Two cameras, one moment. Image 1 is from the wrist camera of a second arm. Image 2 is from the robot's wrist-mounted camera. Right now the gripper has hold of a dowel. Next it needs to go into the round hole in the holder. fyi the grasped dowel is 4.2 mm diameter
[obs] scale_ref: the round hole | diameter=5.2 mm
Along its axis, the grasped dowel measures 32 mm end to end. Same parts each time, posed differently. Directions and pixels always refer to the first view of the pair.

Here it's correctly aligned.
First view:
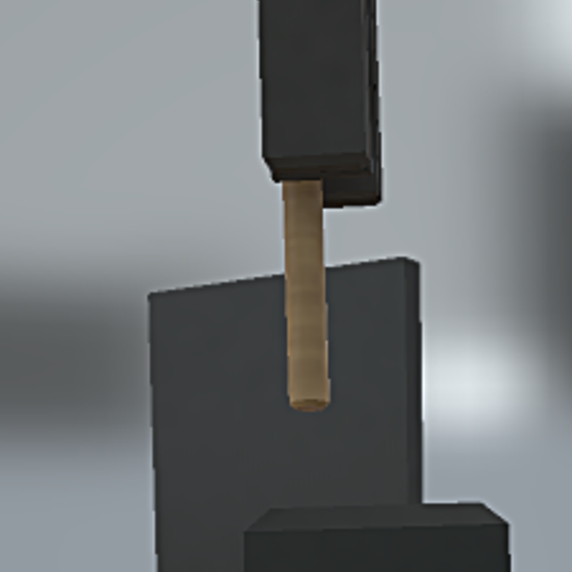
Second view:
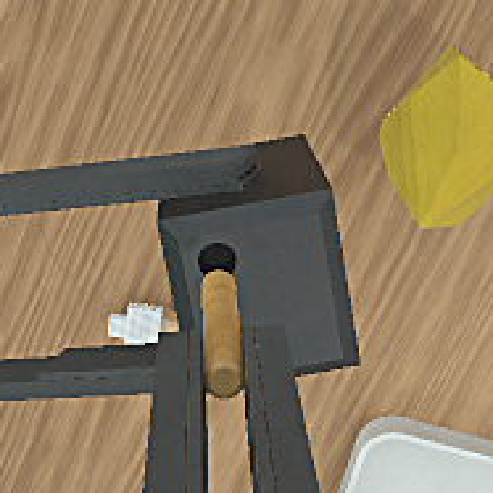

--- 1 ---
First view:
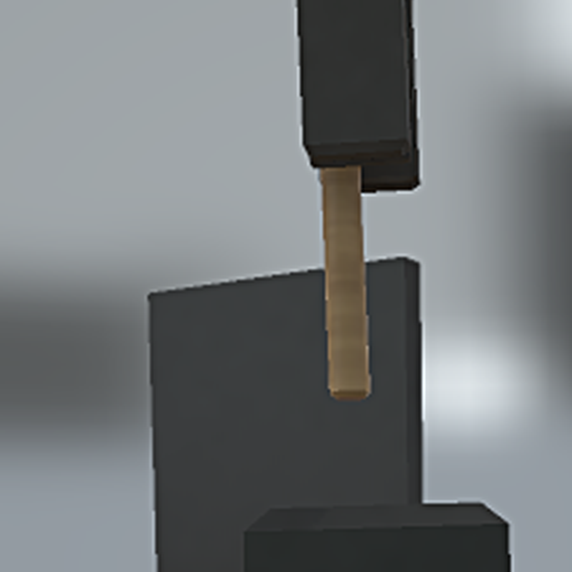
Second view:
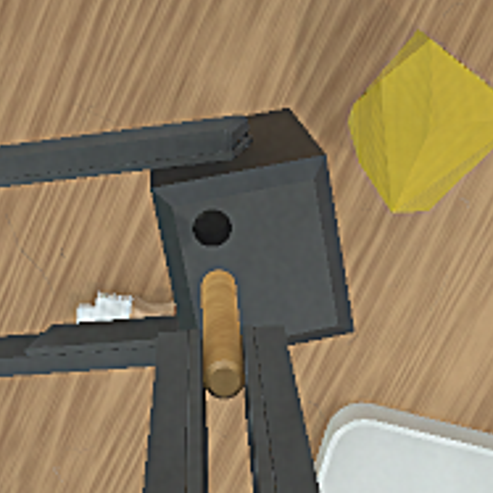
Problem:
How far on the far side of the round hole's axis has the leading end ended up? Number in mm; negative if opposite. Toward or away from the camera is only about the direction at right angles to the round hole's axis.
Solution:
-0.8
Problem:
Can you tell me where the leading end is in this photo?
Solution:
[350, 398]
